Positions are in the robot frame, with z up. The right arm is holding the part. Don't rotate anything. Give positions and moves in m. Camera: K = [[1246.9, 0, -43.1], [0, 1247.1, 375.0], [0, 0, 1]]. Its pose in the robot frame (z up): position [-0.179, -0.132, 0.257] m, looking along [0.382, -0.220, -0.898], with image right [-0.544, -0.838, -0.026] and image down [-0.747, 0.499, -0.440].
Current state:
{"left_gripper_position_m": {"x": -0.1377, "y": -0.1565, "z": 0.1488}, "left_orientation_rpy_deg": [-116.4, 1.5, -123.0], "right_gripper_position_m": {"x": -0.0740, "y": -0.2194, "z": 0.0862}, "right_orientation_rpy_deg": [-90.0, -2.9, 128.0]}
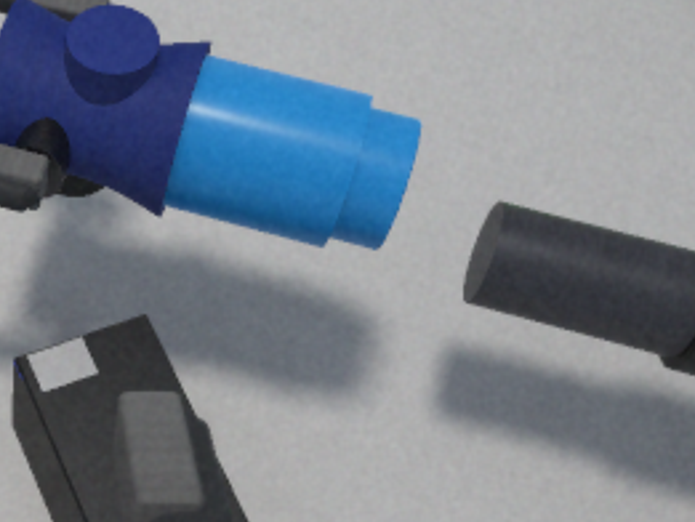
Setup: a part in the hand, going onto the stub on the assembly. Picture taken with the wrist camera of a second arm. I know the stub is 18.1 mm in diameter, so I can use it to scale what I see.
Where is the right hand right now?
{"x": -0.0740, "y": -0.2194, "z": 0.0862}

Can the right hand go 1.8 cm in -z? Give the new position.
{"x": -0.0740, "y": -0.2194, "z": 0.0682}
